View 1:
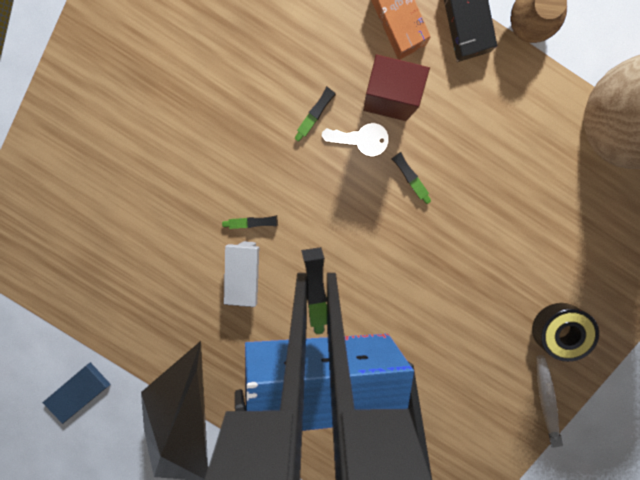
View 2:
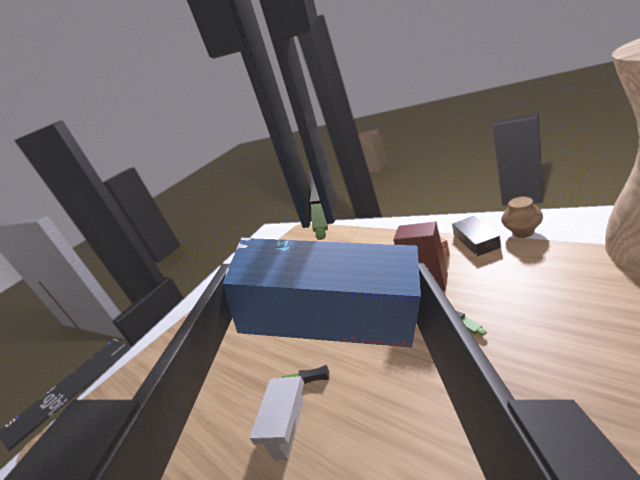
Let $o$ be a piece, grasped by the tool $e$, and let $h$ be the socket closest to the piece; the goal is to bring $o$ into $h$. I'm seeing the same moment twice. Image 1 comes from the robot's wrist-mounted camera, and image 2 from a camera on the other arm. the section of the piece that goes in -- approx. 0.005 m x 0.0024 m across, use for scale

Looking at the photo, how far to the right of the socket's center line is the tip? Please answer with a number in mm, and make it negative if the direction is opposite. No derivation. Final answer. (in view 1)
-4.4

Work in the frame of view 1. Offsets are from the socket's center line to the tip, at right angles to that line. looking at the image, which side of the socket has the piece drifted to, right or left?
left

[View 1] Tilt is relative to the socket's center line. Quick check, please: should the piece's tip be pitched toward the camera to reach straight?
Yes

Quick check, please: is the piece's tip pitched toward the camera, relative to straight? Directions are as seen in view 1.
No

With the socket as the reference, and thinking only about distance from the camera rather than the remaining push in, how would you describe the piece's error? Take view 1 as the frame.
Closer to the camera than the target

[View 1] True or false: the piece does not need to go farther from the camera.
False

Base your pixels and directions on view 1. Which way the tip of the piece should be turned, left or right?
It should be turned to the left.
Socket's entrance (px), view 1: (327, 360)
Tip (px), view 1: (319, 332)
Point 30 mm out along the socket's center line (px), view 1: (332, 301)
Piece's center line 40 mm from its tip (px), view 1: (313, 259)
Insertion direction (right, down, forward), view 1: [-0.07, 0.94, 0.32]
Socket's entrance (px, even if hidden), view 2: (326, 261)
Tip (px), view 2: (320, 238)
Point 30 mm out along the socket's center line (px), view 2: (334, 220)
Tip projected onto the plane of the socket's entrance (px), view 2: (316, 260)
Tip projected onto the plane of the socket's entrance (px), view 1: (317, 361)

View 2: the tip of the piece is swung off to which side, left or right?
right

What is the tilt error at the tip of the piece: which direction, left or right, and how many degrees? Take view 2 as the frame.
Right, 12°

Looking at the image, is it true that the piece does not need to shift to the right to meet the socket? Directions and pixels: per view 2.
No

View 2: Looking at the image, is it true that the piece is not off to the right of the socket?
Yes
